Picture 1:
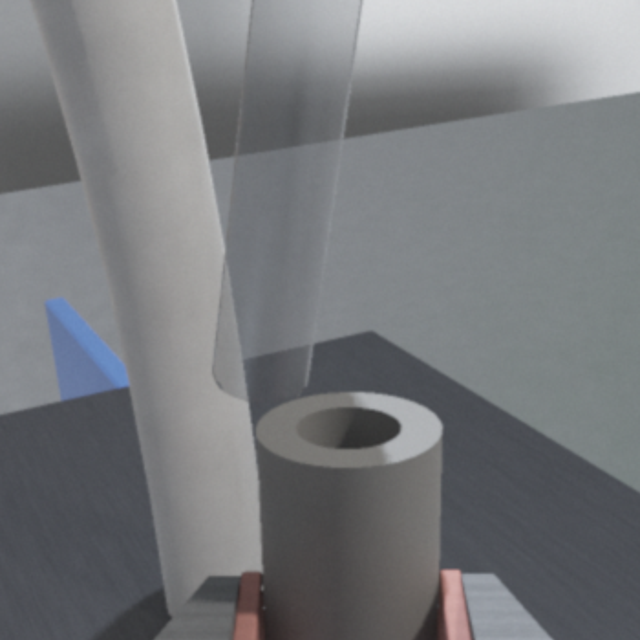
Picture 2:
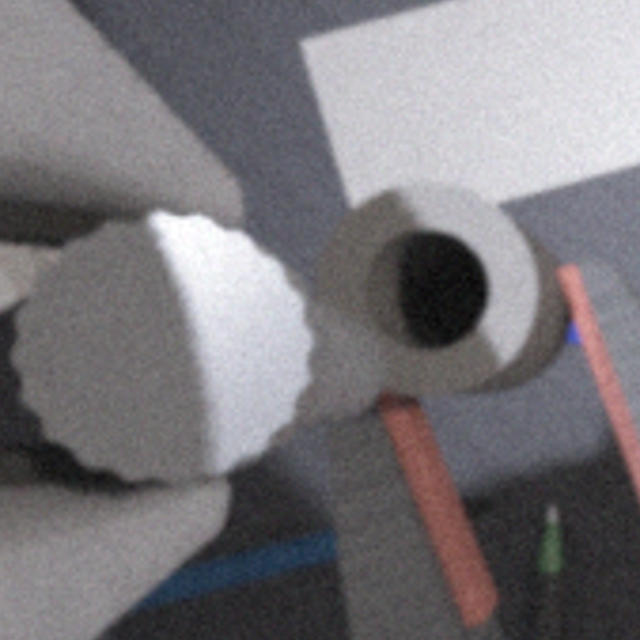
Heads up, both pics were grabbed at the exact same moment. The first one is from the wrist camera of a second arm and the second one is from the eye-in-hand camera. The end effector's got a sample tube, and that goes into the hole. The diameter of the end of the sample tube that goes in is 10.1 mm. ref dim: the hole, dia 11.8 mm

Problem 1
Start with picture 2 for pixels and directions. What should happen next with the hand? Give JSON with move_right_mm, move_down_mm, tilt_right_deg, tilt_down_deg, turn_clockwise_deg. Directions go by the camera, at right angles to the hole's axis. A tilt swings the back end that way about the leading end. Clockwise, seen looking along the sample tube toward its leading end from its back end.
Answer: {"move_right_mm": 7.3, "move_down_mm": -7.7, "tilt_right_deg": -9, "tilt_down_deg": 0, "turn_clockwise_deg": 0}
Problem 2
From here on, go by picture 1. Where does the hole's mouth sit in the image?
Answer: (348, 427)
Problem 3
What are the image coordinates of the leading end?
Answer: (258, 384)
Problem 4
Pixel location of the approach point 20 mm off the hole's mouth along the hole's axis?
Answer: (346, 252)
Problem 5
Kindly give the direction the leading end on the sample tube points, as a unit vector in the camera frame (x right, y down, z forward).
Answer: [-0.13, 0.90, 0.42]
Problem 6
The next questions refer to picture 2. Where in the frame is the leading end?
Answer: (326, 368)
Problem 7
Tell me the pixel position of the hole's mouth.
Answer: (427, 289)
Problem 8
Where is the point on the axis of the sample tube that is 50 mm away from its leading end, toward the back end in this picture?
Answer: (206, 353)
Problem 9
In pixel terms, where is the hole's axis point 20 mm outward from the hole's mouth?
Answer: (372, 272)
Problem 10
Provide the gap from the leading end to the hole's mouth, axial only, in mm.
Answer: 7.1 mm
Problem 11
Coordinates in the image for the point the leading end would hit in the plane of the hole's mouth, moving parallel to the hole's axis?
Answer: (349, 368)
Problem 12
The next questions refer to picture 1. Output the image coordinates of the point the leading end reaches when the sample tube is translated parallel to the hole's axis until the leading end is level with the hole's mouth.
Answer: (261, 445)
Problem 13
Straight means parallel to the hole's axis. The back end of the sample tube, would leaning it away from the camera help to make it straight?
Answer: Yes
